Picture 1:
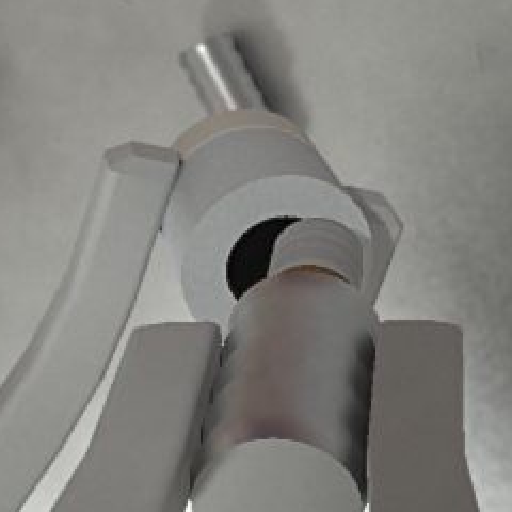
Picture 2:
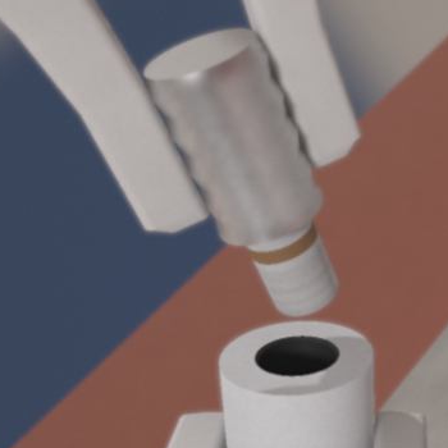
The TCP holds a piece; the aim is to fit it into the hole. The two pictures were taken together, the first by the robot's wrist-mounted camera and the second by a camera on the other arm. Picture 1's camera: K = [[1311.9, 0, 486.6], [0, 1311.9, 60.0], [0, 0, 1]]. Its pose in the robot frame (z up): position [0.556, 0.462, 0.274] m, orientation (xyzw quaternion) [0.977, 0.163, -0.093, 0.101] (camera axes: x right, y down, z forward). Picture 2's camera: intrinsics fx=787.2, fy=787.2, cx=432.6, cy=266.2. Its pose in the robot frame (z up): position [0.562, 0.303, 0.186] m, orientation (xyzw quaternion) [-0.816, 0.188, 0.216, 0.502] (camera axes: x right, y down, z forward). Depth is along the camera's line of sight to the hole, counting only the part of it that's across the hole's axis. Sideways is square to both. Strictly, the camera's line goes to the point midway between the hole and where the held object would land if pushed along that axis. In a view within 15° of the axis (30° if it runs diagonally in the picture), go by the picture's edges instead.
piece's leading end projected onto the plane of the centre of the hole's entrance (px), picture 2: (309, 339)
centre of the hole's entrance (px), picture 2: (297, 355)
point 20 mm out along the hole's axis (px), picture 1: (324, 352)

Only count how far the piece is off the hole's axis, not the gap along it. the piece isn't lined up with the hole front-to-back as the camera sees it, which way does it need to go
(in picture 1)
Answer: back, away from the camera

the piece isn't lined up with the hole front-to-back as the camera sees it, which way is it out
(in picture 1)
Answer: forward, toward the camera

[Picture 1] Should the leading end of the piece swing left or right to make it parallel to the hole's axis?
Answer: left

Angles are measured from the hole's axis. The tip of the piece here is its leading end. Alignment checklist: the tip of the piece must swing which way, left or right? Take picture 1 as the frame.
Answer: left

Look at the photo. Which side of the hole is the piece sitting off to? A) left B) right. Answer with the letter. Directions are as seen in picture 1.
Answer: B

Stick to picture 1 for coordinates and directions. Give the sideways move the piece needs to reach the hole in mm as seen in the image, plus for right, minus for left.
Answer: -4 mm
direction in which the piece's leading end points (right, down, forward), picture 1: [-0.03, -0.41, 0.91]
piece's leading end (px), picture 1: (319, 254)
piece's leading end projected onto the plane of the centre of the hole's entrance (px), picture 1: (303, 227)
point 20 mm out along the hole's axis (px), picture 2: (290, 222)
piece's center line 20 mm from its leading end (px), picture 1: (299, 371)
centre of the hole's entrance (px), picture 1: (279, 265)
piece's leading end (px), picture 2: (307, 295)
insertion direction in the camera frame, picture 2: [-0.02, 0.92, 0.38]
